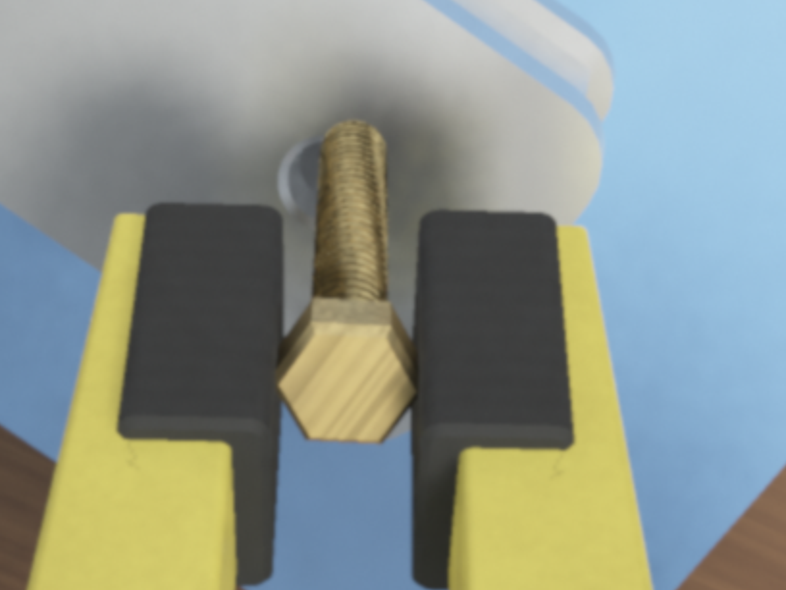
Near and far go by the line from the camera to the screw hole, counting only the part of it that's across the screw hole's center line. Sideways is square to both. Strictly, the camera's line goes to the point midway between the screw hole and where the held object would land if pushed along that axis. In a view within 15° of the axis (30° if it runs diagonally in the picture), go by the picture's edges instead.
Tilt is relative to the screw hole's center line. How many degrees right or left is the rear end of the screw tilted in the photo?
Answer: 11° right.
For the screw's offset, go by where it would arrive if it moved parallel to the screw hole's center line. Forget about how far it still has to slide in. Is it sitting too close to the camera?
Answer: Yes
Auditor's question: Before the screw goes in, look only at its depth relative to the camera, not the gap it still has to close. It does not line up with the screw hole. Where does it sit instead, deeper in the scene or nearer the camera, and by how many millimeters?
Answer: Nearer the camera, 4 mm
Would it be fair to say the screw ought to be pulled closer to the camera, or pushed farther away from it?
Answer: pushed
